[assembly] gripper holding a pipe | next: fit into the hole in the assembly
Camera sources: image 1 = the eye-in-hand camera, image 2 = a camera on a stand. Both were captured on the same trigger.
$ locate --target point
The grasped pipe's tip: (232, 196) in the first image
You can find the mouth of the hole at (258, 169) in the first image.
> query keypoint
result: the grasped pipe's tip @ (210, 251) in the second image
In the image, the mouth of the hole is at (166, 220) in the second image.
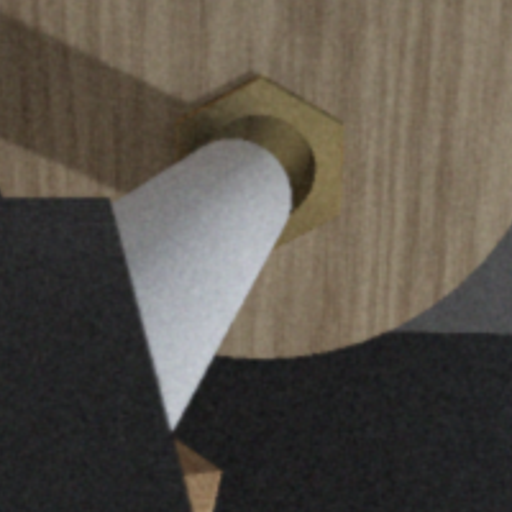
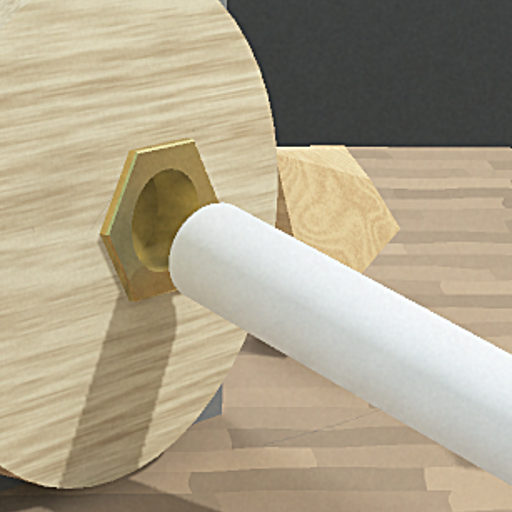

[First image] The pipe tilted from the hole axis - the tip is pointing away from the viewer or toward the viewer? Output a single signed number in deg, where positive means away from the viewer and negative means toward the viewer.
14
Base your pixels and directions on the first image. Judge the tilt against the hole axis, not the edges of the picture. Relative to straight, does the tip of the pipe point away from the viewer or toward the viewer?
away
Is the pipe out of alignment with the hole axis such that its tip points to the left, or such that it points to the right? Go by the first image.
right
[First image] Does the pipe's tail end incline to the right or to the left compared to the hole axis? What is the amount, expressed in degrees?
7 deg left
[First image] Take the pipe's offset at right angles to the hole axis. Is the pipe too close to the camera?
No.
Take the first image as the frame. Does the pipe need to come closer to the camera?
Yes.
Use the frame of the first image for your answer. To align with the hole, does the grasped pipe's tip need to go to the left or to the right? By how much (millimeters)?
5.3 mm right
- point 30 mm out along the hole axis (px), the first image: (267, 229)
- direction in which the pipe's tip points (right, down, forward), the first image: [0.19, 0.00, 0.98]
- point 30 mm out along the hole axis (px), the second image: (281, 243)
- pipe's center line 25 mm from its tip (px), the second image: (286, 293)
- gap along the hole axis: 10.5 mm
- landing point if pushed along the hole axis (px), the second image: (171, 243)
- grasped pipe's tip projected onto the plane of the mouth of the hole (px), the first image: (231, 177)
